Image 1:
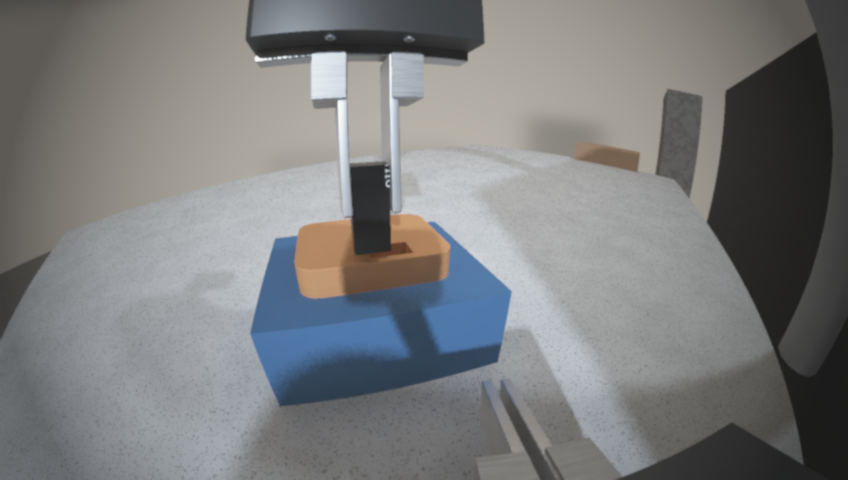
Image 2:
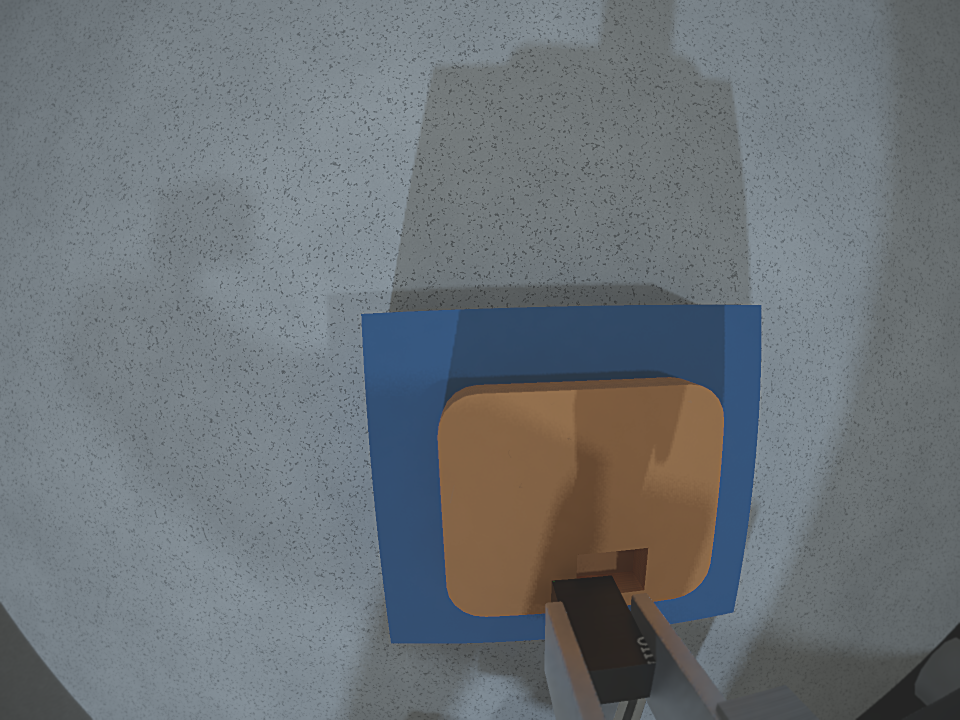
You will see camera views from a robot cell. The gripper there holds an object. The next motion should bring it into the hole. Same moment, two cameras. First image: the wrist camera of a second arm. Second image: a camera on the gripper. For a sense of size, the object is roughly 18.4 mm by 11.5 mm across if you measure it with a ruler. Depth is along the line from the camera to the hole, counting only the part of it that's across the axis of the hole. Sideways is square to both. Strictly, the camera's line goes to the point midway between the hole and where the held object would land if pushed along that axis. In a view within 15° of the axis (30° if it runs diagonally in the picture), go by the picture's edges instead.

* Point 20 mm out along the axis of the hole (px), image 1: [388, 213]
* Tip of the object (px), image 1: [371, 248]
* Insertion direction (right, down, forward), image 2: [-0.01, -0.11, 0.99]
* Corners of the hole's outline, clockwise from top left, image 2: [577, 554], [648, 547], [644, 590], [575, 597]
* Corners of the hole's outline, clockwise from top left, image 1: [366, 246], [405, 241], [413, 252], [371, 258]

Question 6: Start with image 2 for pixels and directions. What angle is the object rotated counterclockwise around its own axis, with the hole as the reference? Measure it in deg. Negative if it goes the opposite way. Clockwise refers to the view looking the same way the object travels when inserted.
-0.4

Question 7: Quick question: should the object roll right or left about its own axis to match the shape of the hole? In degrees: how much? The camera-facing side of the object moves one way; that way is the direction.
Left, 0.4°
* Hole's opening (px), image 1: [389, 249]
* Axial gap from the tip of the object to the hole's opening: 3.5 mm
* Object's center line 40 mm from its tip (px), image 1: [368, 171]

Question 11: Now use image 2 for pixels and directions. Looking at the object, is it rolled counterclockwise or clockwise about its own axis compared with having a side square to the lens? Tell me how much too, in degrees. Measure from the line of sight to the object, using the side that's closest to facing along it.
Clockwise, 19.6°
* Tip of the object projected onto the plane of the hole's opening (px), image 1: [371, 255]
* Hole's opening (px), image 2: [612, 573]
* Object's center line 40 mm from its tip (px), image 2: [612, 677]
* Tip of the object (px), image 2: [581, 593]

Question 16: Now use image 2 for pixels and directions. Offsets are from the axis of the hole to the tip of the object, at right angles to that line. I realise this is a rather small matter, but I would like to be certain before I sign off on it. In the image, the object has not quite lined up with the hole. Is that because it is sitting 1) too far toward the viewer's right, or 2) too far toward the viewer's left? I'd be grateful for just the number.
2

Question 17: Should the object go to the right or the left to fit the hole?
It should go to the right.
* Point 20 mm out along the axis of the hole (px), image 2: [629, 607]
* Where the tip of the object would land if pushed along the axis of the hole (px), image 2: [578, 588]

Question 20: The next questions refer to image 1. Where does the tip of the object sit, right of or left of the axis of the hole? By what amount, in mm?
Left, 9.3 mm
